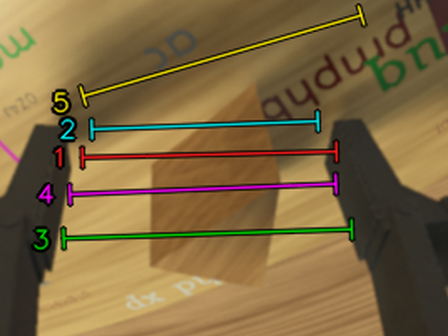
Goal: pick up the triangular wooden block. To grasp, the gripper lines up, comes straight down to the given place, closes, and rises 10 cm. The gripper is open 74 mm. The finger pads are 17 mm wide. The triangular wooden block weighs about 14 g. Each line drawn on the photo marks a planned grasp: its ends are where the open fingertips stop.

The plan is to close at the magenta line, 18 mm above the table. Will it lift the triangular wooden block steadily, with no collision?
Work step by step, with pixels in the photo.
Open fingertips: (69, 194) and (335, 183)
Way in: clear.
The fingers overlap it by 21 mm from their tips.
Width at the pads: 29 mm
Once gripped, the pads press on it head-on.
Weight: about 14 g
Center of mass: (222, 195), 4 mm horizontally from the middle of where it's gripped
The pads can hold that.
Answer: Yes
